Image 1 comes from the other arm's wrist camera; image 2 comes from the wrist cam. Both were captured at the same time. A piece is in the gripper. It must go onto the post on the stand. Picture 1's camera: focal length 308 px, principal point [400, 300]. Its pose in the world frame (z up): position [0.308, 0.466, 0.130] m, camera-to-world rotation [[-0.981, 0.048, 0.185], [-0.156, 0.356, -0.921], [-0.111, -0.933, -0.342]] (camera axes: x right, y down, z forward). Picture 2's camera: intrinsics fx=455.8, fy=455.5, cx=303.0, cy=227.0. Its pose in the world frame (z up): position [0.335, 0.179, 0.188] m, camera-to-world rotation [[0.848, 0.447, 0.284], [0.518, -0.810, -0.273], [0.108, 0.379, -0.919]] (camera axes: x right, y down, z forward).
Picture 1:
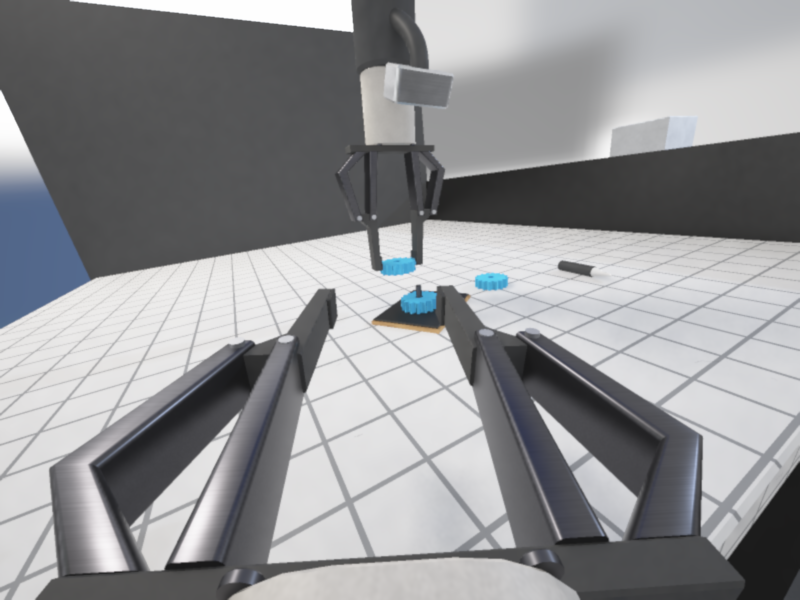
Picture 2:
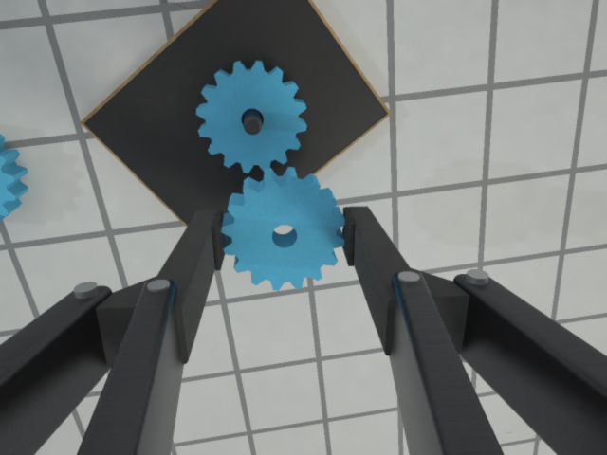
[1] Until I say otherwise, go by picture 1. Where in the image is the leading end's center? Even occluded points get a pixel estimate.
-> [398, 271]
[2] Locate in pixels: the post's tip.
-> [418, 285]
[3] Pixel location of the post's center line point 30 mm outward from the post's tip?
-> [415, 257]
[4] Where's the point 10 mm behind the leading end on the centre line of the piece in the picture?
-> [397, 262]
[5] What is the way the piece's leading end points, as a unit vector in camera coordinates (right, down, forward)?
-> [0.10, 0.94, 0.34]
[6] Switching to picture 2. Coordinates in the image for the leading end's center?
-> [282, 223]
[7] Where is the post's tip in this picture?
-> [252, 126]
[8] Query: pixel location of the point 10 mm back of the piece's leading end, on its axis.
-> [284, 234]
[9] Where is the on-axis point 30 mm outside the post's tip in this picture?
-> [253, 144]
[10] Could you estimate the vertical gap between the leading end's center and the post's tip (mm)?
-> 10.5 mm
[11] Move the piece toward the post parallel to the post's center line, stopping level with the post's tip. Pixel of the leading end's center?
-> [280, 212]
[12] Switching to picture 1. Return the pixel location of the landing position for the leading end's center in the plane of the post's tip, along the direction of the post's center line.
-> [399, 280]
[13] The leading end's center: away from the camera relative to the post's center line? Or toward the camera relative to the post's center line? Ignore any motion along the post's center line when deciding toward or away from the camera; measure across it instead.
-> away
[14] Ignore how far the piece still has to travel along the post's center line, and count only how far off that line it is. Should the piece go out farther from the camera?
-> No
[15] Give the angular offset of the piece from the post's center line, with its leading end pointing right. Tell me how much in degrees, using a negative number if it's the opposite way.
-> -1
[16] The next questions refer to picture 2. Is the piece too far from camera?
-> Yes
